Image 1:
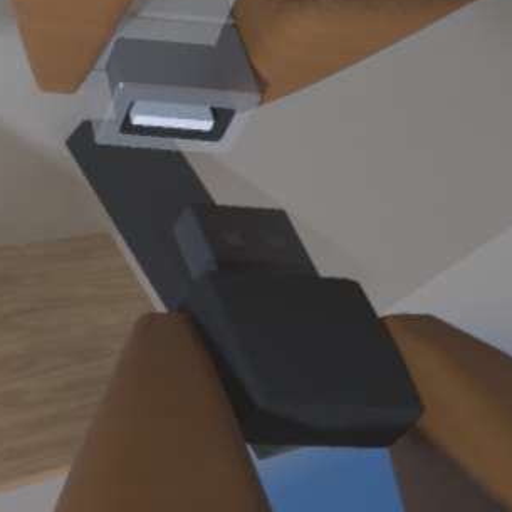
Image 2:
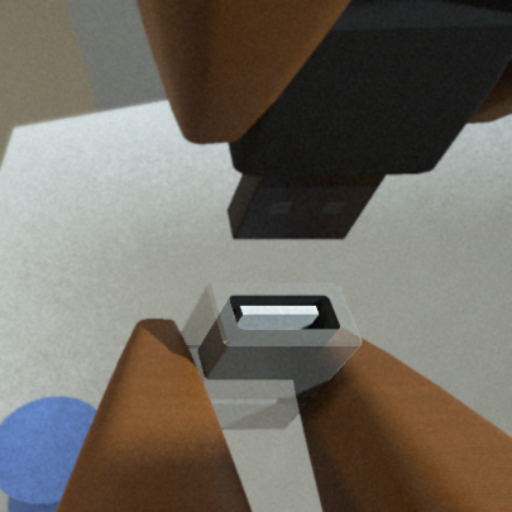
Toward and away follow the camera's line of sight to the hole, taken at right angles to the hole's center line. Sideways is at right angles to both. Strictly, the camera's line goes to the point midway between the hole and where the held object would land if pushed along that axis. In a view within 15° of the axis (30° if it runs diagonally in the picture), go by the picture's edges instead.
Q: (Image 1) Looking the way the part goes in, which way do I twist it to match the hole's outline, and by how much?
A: Counterclockwise, 4°
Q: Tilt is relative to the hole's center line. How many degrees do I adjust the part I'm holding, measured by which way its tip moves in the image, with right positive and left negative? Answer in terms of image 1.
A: 7°
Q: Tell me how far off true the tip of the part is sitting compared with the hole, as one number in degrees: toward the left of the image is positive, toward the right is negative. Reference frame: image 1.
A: 7°
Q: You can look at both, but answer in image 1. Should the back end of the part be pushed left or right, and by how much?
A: Left, 7°
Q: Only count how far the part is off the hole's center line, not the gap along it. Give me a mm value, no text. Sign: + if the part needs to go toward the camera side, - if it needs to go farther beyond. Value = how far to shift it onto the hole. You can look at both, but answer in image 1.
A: 4.9
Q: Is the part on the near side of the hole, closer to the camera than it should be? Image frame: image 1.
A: No
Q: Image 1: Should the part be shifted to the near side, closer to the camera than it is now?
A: Yes
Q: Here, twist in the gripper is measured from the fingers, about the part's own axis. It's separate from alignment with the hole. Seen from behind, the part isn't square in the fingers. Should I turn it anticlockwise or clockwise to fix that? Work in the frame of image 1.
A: anticlockwise
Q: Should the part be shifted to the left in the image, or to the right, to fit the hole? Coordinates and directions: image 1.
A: It should be shifted to the left.
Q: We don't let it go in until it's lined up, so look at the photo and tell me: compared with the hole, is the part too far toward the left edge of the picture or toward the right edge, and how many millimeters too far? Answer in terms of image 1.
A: Toward the right edge, 2.5 mm
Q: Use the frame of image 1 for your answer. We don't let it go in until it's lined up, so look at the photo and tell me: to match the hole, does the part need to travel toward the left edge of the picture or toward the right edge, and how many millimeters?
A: Toward the left edge, 2.5 mm
